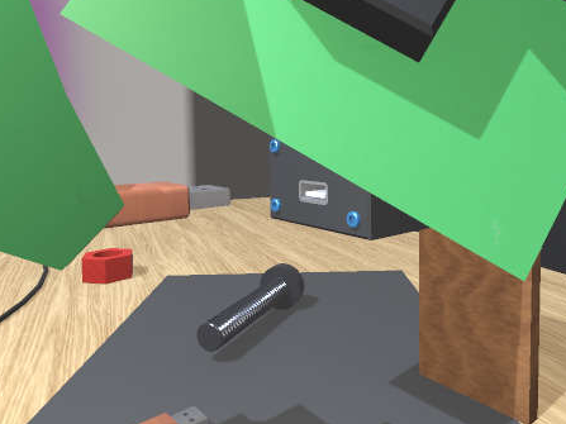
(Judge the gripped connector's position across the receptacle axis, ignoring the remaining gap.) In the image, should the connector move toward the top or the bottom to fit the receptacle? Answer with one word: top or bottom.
bottom
